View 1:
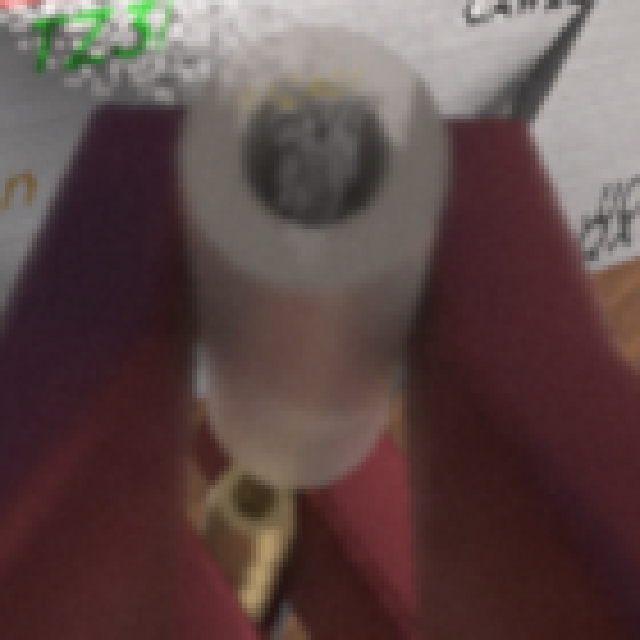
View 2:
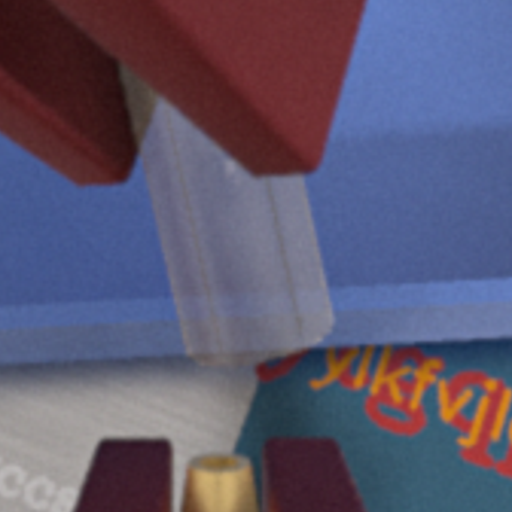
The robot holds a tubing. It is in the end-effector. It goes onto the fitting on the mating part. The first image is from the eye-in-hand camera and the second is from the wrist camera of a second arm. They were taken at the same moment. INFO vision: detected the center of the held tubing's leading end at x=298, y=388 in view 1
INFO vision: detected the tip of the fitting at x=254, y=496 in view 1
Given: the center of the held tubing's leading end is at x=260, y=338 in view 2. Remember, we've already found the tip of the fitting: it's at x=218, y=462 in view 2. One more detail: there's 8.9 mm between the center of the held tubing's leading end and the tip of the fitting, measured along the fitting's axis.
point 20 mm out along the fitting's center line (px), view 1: x=295, y=355
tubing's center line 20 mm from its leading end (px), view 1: x=303, y=307
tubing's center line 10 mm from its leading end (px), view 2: x=231, y=210
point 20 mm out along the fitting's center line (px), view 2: x=218, y=191
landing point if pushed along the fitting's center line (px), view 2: x=260, y=456
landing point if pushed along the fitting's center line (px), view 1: x=280, y=448

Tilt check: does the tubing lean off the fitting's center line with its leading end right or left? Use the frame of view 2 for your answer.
right

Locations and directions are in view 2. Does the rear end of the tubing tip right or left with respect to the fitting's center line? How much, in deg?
12° left

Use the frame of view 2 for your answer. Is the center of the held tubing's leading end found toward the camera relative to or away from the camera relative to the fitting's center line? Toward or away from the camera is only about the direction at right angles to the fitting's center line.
away

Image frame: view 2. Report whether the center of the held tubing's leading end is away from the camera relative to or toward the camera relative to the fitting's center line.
away

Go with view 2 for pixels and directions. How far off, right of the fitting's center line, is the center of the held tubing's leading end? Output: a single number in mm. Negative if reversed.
3

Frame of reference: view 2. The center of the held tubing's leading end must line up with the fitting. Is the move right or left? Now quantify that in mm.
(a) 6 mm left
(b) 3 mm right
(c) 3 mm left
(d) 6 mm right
c

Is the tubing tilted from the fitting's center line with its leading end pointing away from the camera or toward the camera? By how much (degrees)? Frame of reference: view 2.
6° away

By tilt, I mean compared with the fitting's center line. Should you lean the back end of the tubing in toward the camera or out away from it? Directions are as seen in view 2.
away
